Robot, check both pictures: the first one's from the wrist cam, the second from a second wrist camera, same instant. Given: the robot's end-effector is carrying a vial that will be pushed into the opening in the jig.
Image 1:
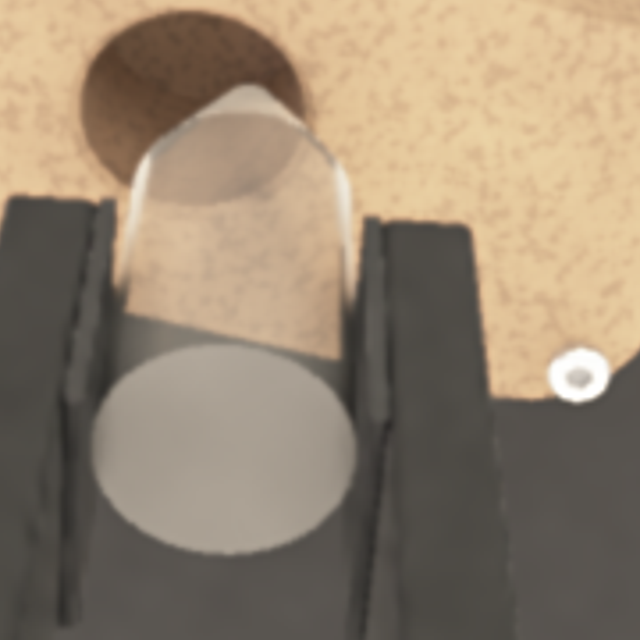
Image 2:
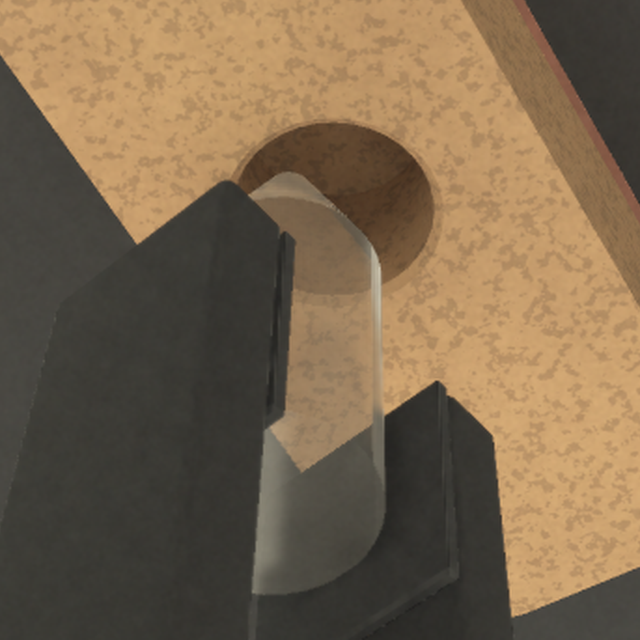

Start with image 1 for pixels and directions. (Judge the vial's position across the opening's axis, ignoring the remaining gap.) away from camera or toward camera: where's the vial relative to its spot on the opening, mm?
toward camera, 1.6 mm
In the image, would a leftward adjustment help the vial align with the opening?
Yes
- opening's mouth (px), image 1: [191, 116]
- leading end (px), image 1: [248, 107]
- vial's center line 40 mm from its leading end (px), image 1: [228, 384]
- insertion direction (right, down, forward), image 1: [0.00, -0.46, 0.89]
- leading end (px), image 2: [289, 191]
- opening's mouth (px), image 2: [333, 215]
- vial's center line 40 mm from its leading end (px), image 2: [271, 443]
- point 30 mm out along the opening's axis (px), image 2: [327, 395]
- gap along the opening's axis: 0.2 mm
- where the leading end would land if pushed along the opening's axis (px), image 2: [289, 190]
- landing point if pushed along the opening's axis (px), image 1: [248, 106]
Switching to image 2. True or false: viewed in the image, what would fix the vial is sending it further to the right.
True
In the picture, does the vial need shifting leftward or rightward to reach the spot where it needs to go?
It needs shifting rightward.
